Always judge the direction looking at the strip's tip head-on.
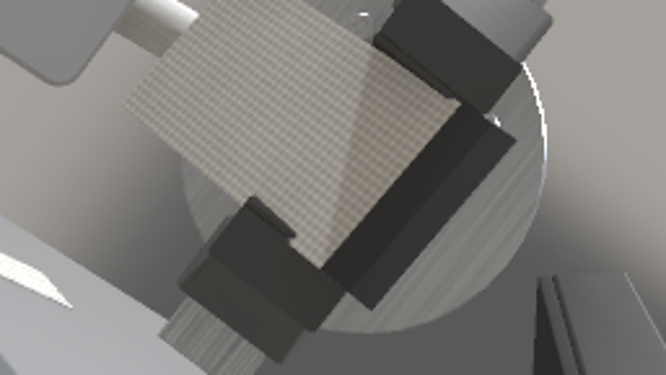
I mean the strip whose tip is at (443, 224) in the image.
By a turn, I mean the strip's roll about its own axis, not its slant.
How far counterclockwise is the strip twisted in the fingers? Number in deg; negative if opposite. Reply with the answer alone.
-7
